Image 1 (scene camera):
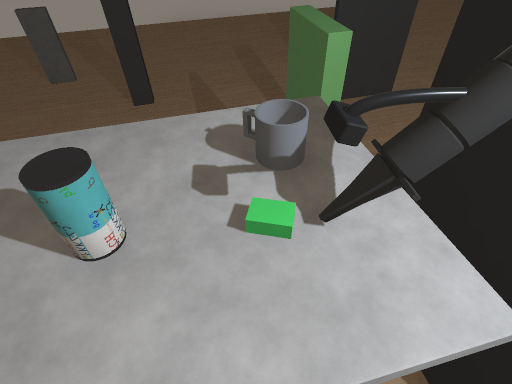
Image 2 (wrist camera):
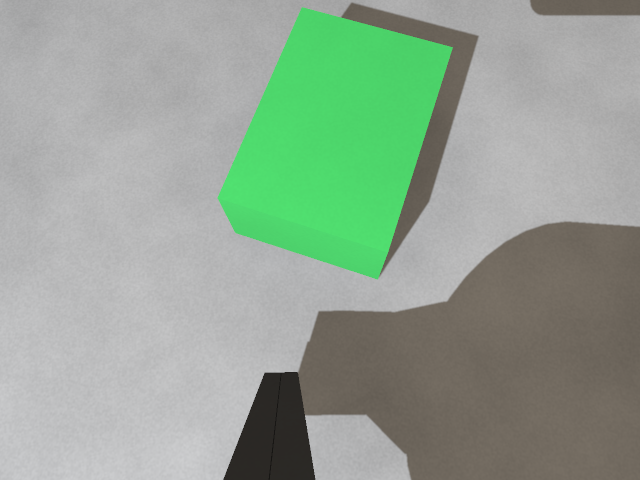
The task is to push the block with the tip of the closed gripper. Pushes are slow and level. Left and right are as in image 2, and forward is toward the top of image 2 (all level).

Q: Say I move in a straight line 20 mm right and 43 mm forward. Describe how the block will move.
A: It slides, and turns counterclockwise by about 15° (seen from above).

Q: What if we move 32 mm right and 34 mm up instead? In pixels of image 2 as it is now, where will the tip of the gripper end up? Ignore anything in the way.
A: [465, 380]

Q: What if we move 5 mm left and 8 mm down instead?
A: [265, 391]

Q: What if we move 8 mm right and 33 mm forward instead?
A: [318, 251]
